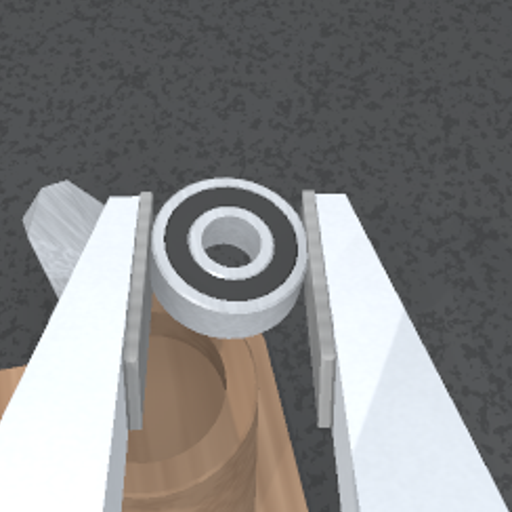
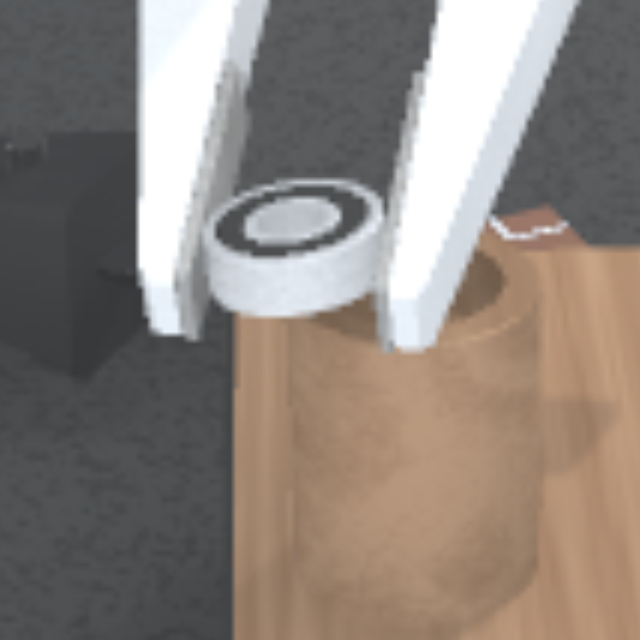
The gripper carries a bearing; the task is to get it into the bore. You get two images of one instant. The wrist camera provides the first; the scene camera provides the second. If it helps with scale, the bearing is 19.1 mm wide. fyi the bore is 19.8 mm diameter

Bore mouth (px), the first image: [145, 384]
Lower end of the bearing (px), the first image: [225, 268]
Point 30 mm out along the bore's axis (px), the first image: [127, 247]
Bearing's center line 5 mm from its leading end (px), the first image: [230, 246]
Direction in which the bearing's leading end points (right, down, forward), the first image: [-0.11, 0.65, 0.75]
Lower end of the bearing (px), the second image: [301, 271]
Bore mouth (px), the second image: [413, 281]
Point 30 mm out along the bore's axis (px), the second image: [409, 30]
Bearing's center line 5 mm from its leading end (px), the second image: [293, 229]
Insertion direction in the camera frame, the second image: [-0.03, 0.88, 0.47]
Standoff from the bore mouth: 0.7 cm
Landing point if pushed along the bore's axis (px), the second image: [302, 329]
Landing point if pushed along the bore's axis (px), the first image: [225, 298]
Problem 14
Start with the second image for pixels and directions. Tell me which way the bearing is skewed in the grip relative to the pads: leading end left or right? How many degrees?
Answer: 7.4° right
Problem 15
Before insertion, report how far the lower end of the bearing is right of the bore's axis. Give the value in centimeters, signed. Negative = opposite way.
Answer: -1.2
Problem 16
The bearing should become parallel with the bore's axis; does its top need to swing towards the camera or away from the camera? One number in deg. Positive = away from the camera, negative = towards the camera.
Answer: -1.8
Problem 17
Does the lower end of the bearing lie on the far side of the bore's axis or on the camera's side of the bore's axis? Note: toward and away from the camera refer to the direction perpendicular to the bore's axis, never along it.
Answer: Camera's side
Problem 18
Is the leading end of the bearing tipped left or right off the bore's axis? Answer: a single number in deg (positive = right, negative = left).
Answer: 7.2
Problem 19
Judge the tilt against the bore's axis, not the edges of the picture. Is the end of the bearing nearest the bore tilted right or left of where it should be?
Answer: right
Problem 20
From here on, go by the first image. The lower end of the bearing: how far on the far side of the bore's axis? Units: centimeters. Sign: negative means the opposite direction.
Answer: 1.1
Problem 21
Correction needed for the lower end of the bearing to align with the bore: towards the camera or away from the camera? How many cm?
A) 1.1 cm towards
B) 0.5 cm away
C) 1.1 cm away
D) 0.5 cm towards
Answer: A
